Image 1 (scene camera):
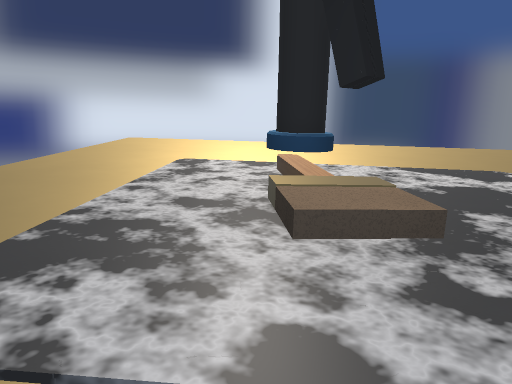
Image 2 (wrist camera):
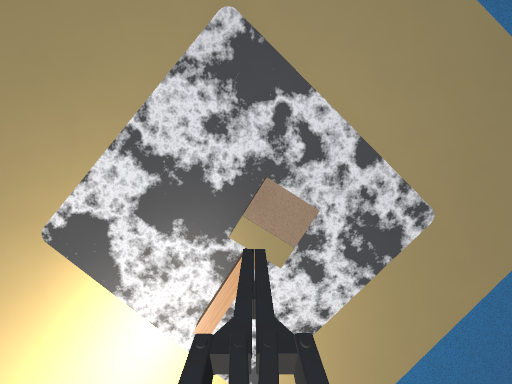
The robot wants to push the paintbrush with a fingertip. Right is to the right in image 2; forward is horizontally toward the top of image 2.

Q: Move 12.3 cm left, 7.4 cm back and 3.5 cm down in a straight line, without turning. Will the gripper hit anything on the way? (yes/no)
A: no
